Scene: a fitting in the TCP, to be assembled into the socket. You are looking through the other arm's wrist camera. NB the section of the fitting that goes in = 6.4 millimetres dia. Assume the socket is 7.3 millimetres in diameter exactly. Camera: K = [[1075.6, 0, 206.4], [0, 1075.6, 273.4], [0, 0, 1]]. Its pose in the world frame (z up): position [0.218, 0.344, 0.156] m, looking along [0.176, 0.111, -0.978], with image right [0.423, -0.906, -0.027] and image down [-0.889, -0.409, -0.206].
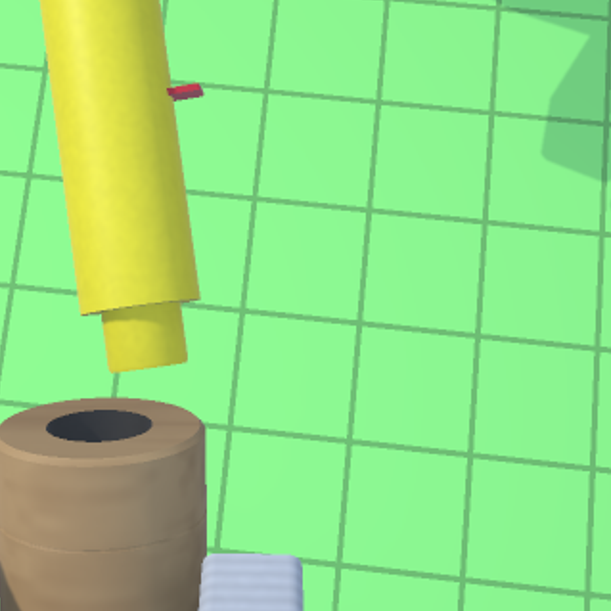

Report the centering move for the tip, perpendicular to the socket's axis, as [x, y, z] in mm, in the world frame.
[-5.0, 0.4, 11.3]
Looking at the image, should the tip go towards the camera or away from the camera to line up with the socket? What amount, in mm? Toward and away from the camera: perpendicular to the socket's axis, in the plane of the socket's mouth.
Towards, 11.8 mm
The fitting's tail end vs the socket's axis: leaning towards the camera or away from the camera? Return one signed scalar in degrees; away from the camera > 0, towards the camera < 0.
14
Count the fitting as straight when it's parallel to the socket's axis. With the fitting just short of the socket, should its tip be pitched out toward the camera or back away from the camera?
Back away from the camera
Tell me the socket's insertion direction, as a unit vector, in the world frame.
[-0.84, -0.39, -0.36]
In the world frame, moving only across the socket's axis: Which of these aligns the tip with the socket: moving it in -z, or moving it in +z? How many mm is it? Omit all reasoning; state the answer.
+z, 11.3 mm
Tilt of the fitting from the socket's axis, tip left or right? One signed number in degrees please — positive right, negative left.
6
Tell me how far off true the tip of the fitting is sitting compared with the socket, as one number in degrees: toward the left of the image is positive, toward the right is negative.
-6°
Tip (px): (148, 367)
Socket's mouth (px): (99, 425)
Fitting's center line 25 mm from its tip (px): (107, 60)
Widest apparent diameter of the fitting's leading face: 80 px
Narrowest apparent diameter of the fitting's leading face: 2 px
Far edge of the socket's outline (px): (100, 410)
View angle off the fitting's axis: 89 deg
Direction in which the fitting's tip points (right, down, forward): [0.14, 0.99, -0.06]
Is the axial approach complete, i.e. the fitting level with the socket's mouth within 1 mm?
Yes
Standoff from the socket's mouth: 0.9 mm
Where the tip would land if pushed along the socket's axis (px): (149, 379)
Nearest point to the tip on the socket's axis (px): (99, 412)
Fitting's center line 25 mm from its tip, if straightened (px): (142, 46)
